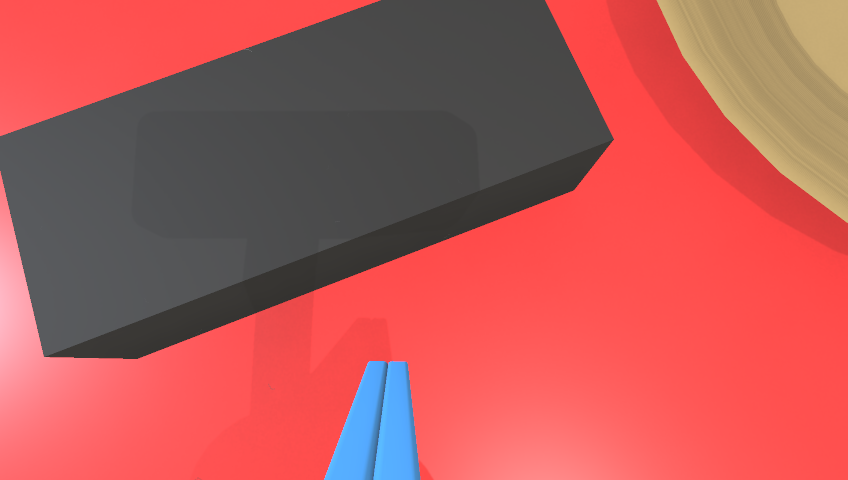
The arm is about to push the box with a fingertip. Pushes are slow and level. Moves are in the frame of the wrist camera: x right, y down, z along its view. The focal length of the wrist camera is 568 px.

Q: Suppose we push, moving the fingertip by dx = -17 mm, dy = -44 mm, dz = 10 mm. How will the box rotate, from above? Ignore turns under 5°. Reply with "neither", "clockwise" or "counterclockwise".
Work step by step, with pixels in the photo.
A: The push goes from (389, 380) to (317, 179).
In the photo, it goes mostly up.
The center of mass is at (316, 167). Projected to the push's height, it's at (304, 147).
The push's line passes through the center of mass.
Pushing up, through the center of mass, slides it with almost no turn.
Answer: neither

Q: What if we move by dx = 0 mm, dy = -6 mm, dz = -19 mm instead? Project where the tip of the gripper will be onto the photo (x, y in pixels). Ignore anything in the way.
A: (383, 375)
